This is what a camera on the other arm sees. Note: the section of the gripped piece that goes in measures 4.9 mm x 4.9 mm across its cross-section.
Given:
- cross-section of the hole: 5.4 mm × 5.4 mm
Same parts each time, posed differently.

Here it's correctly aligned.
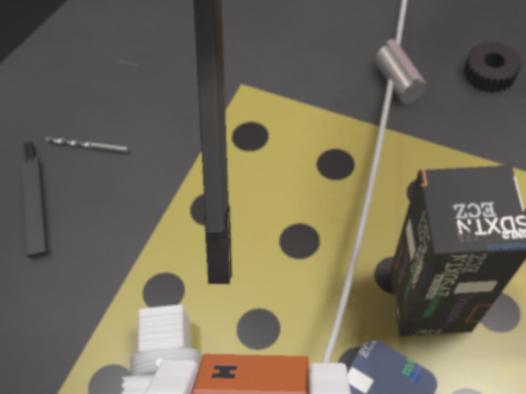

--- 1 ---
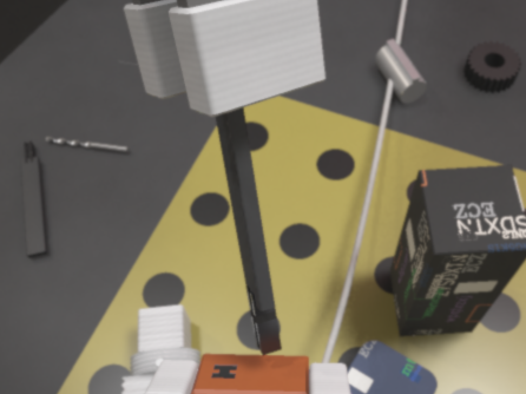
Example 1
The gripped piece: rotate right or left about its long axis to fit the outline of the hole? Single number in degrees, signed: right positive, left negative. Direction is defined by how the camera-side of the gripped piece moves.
-22.0

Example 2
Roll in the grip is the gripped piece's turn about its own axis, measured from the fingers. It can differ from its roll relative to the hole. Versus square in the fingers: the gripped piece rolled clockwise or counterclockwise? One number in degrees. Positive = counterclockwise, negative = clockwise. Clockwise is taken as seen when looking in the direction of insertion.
-13.7

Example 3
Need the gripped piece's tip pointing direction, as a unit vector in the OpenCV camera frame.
[0.12, 0.89, 0.44]

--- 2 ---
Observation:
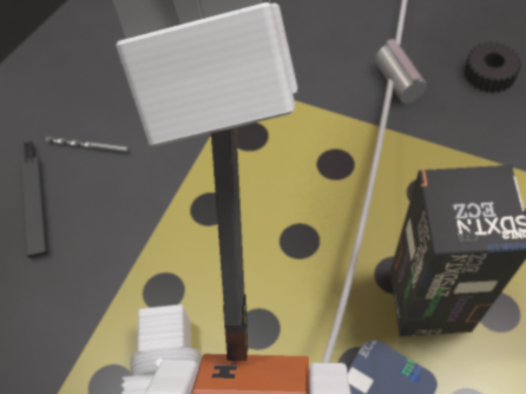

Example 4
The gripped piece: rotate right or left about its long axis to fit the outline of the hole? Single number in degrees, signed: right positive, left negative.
0.0

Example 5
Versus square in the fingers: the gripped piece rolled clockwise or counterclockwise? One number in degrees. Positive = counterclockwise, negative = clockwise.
0.0

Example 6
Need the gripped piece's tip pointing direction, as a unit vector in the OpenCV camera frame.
[0.00, 0.84, 0.54]

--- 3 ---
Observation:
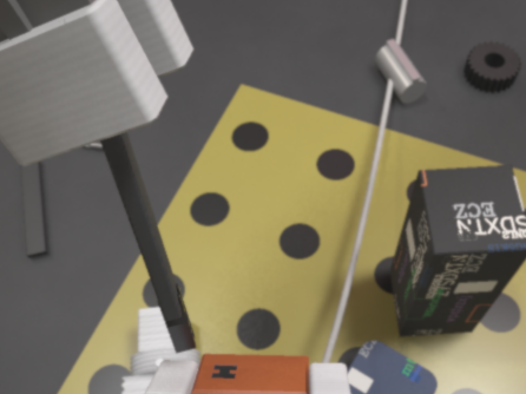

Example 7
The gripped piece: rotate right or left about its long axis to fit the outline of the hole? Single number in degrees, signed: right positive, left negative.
-14.7

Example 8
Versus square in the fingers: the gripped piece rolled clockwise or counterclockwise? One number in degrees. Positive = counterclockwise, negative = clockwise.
+18.0

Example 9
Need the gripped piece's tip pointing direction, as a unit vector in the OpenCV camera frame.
[0.11, 0.76, 0.64]

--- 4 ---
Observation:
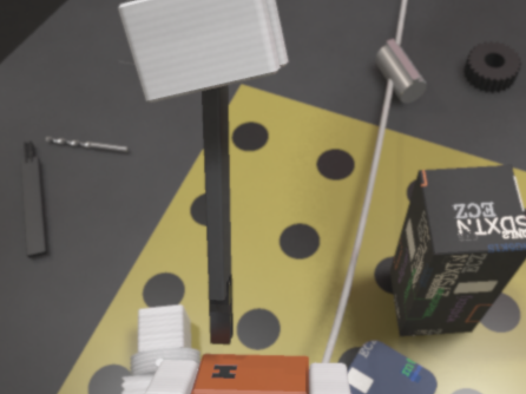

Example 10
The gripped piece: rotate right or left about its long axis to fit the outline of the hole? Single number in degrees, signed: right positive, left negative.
+2.3

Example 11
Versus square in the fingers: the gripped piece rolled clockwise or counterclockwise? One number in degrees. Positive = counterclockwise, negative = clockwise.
0.0

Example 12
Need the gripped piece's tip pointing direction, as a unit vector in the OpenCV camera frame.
[-0.02, 0.92, 0.39]

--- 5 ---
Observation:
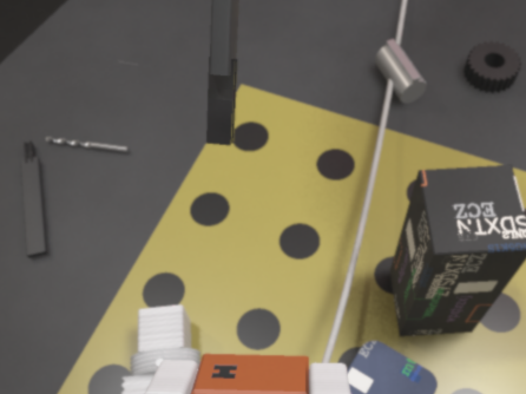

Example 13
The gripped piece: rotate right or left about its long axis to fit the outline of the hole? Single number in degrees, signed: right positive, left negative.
+1.1

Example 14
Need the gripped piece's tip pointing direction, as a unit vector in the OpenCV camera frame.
[-0.08, 0.93, 0.36]

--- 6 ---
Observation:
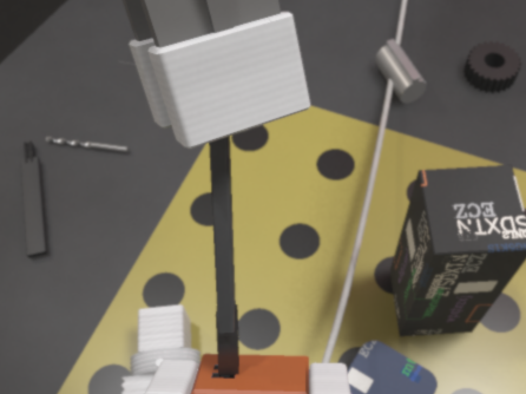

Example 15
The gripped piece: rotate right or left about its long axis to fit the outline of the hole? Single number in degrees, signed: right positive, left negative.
-4.9

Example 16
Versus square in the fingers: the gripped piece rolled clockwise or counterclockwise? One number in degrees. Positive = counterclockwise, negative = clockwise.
-20.0

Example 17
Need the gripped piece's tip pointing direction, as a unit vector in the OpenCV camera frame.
[-0.01, 0.91, 0.41]

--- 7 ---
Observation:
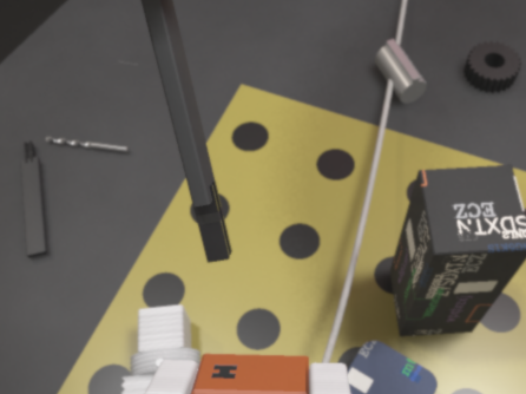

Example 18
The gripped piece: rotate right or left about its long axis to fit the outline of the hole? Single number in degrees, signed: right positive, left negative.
0.0

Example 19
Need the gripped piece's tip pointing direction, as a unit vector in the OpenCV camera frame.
[0.18, 0.92, 0.35]
